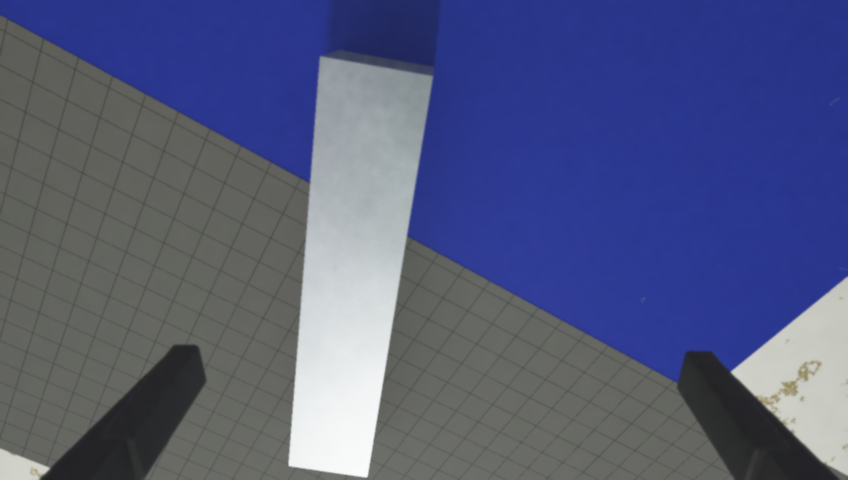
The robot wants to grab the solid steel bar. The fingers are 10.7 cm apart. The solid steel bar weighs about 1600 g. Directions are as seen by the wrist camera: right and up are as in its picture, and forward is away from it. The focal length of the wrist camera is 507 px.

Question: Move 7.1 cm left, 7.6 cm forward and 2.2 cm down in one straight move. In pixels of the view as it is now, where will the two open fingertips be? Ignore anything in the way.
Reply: (105, 372) and (386, 376)

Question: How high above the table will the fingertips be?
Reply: 5.0 cm

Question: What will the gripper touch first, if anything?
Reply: Nothing
